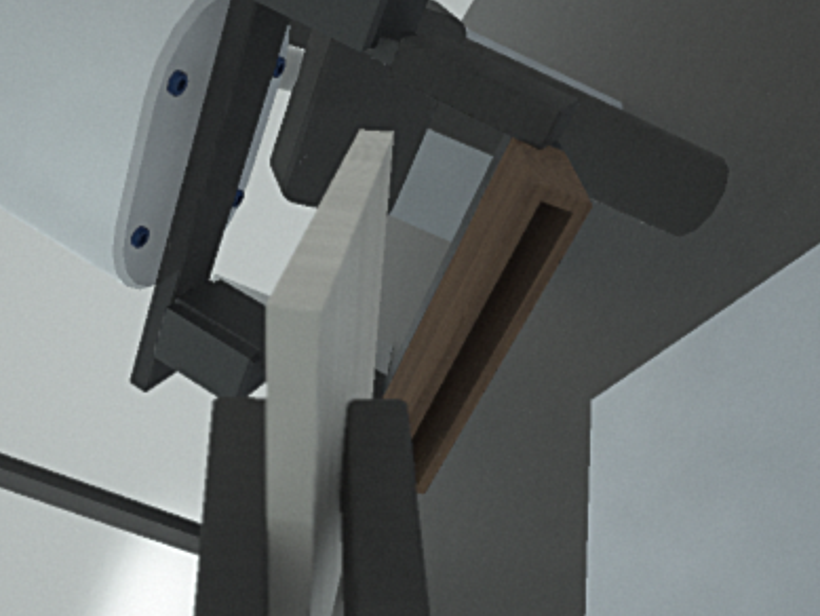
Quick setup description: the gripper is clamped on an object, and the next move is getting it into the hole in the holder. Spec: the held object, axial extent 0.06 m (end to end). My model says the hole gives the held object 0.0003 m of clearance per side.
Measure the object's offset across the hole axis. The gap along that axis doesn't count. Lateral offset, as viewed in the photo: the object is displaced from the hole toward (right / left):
Left
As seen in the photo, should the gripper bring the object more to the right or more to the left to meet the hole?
It should bring it more to the right.
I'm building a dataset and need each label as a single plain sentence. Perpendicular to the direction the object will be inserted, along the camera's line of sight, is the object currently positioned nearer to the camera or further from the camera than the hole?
It is positioned nearer to the camera.
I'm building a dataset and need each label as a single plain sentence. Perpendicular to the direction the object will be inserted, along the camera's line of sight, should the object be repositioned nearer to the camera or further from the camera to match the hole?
It should be repositioned further from the camera.
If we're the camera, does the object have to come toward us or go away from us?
away from us
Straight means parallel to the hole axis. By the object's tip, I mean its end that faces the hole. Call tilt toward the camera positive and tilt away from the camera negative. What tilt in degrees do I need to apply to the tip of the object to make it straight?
+3°
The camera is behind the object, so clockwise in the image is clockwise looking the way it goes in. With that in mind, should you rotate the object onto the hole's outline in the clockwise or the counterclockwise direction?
Rotate it in the clockwise direction.
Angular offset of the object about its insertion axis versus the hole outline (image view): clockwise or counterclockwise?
counterclockwise
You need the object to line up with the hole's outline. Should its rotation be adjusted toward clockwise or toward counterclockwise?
It should be adjusted toward clockwise.
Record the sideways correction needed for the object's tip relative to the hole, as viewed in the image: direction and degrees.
Left, 6°
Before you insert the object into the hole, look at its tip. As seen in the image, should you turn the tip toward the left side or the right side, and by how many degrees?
The left side, 6 degrees
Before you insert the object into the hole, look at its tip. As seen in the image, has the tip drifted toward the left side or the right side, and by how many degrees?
The right side, 6 degrees
